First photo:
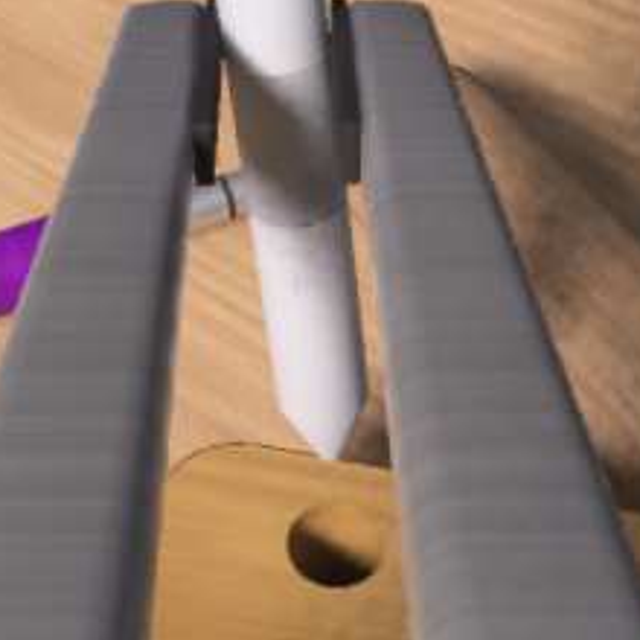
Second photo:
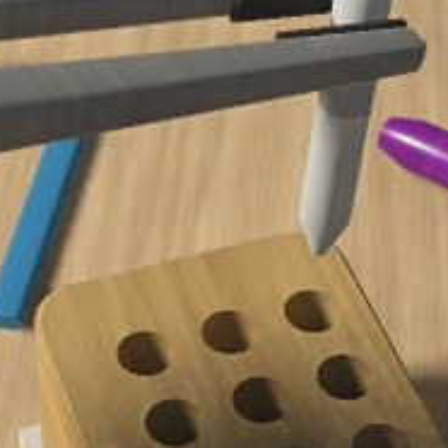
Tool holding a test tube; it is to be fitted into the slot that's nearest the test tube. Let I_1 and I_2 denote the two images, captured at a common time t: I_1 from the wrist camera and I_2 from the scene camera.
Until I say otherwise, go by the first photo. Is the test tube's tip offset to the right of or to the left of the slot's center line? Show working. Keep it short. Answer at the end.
Tip at (330, 453), slot at (335, 544)
Gap along the axis ≈ 13.7 mm
Pushed straight in, it lands at (328, 541)
Its miss has a component of 7.1 px to the left
Scale that way ≈ 10.51 px/mm
Offset = 7.1 / 10.51 = 0.7 mm
Final answer: left
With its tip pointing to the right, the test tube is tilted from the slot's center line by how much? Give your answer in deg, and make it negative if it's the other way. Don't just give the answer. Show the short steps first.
Tip at (330, 453)
30 mm back along its center line: (295, 187)
If it were straight, that would be at (336, 219)
The difference has a component of 42.1 px to the left
At about 12.5 px/mm, that's 42.1 / 12.5 = 3.4 mm
Its back end leans asin(3.4 / 30) = 7° that way, so its tip points to the right
Final answer: 7
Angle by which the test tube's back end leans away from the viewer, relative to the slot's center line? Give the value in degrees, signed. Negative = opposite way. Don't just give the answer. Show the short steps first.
Tip at (330, 453)
30 mm back along its center line: (295, 187)
If it were straight, that would be at (336, 219)
The difference has a component of 34.4 px away from the viewer
At about 8.93 px/mm, that's 34.4 / 8.93 = 3.9 mm
Its back end leans asin(3.9 / 30) = 7° that way, so its tip points toward the viewer
Final answer: 7
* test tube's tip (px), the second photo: (318, 252)
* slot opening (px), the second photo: (311, 311)
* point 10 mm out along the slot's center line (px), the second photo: (316, 271)
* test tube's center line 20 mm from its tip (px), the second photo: (336, 151)
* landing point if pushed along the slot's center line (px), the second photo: (311, 307)
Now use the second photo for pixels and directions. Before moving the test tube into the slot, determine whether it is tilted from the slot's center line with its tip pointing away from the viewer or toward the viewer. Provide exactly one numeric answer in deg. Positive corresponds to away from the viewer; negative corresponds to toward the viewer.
-10
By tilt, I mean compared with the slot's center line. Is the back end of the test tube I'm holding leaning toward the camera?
No.
